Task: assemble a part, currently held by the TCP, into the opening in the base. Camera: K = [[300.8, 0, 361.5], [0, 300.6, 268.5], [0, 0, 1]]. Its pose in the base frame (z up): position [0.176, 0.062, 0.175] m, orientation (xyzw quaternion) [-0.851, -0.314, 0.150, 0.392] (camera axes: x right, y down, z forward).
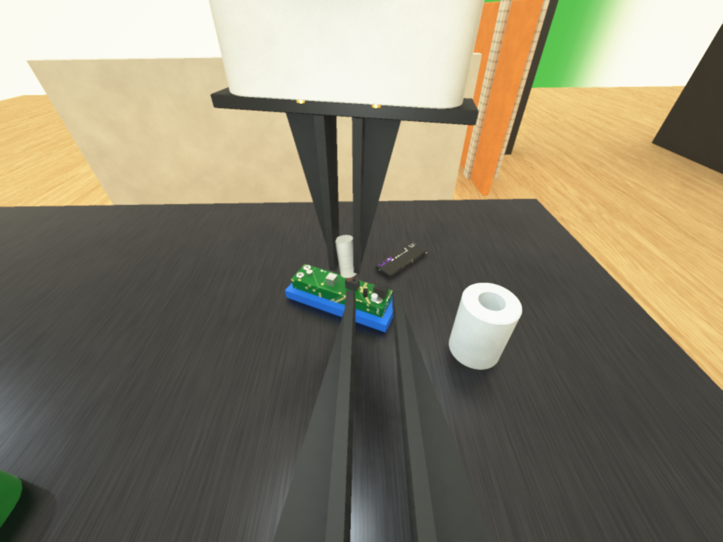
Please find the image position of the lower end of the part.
(349, 280)
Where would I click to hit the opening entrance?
(352, 279)
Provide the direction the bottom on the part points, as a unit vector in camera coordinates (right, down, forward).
[0.08, 0.78, 0.62]
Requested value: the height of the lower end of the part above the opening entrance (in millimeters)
2.6
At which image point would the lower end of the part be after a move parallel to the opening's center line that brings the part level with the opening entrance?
(349, 283)
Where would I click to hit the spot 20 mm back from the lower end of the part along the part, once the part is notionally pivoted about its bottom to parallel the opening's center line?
(348, 258)
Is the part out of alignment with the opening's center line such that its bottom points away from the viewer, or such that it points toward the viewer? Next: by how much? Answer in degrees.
2 degrees toward
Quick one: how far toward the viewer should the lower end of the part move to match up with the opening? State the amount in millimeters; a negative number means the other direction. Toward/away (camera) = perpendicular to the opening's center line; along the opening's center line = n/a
-3.5
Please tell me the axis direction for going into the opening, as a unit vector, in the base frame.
[0.00, 0.00, -1.00]
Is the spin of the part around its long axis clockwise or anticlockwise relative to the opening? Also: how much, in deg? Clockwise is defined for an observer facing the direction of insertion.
Hard to tell from this view: probably between 4 degrees clockwise and 56 degrees anticlockwise. I'd look again from closer, or from another side.
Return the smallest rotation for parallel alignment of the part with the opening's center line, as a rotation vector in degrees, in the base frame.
[-1, 4, 0]
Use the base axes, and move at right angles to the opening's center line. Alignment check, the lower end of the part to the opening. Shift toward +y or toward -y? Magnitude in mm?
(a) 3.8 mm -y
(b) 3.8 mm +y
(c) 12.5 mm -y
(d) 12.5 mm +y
b
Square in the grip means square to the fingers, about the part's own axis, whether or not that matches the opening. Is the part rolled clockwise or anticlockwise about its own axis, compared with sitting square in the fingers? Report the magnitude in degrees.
Unclear from this view: probably between 5 degrees clockwise and 54 degrees anticlockwise. I'd look again from closer, or from another side.
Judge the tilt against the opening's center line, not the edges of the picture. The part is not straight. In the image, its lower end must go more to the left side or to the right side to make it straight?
left
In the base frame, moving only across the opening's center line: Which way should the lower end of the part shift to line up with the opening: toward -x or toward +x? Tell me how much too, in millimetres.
1.1 mm -x
